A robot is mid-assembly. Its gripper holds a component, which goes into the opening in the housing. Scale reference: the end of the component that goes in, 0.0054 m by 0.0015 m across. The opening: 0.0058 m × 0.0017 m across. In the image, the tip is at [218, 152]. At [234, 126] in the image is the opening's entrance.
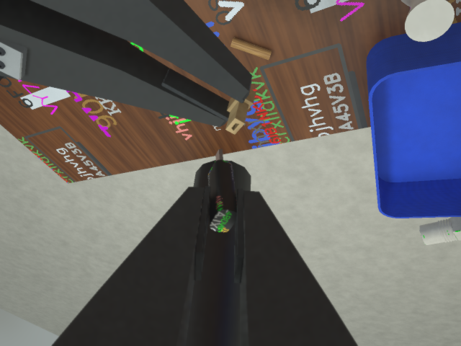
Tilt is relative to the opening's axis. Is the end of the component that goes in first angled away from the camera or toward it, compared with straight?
away

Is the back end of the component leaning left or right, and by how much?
Right, 12°

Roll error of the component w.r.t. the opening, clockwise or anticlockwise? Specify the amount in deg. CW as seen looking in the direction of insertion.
Unclear from this view: somewhere between 17° clockwise and 12° anticlockwise. I'd look again from closer, or from another side.

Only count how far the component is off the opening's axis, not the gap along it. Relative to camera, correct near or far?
Near

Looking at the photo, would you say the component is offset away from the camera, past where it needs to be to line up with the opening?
Yes
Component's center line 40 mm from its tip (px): [223, 219]
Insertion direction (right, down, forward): [0.18, -0.77, 0.61]
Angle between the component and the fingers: 12°
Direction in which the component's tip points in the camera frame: [-0.08, -0.67, 0.73]
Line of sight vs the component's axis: 38°
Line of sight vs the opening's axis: 44°
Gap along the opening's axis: 16.8 mm
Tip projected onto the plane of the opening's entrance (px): [225, 127]
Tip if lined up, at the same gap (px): [228, 152]
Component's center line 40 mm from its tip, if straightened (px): [197, 228]
